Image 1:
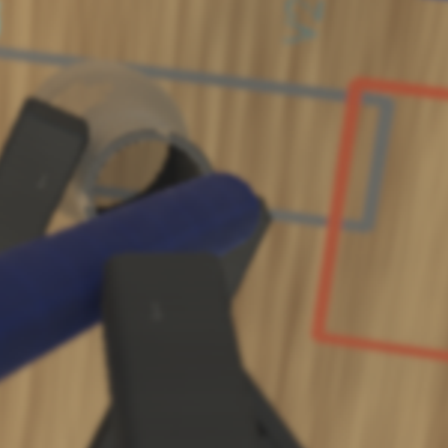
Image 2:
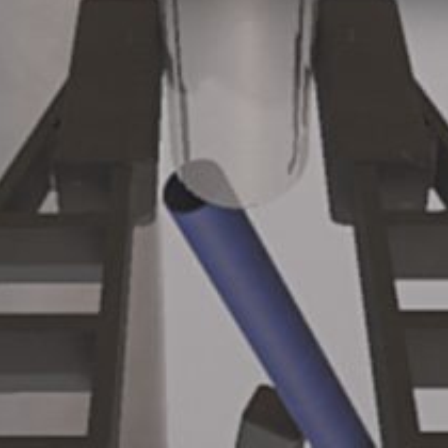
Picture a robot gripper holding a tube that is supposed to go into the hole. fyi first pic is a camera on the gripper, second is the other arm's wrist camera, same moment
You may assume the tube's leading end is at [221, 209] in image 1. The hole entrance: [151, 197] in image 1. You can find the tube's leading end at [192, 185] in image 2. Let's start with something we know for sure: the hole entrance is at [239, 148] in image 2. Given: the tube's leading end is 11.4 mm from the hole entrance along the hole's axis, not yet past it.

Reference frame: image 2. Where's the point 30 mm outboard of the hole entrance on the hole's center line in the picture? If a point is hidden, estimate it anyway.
[241, 284]
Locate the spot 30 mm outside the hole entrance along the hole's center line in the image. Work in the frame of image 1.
[184, 235]
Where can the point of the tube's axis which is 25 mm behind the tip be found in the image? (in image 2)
[264, 310]
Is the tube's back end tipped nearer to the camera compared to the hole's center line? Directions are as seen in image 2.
Yes
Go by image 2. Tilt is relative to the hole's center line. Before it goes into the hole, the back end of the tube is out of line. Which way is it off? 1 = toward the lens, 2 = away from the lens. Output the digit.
1
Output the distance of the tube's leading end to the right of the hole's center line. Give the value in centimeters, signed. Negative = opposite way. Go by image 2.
-0.56
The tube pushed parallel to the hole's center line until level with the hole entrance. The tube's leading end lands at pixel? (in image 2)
[189, 129]
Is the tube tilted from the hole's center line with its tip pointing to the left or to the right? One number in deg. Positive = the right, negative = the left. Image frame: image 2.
-20.2
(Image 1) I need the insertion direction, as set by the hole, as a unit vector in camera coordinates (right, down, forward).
[-0.01, 0.00, 1.00]
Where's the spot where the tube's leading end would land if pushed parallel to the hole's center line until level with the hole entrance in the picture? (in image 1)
[207, 197]
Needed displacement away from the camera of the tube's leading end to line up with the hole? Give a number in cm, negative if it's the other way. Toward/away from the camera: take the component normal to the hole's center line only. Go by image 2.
-0.27
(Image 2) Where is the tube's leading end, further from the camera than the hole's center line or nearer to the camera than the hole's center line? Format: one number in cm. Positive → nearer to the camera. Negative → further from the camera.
-0.27
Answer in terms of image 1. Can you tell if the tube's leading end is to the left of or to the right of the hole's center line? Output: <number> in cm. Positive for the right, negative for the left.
0.62
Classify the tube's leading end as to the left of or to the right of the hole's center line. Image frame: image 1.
Right
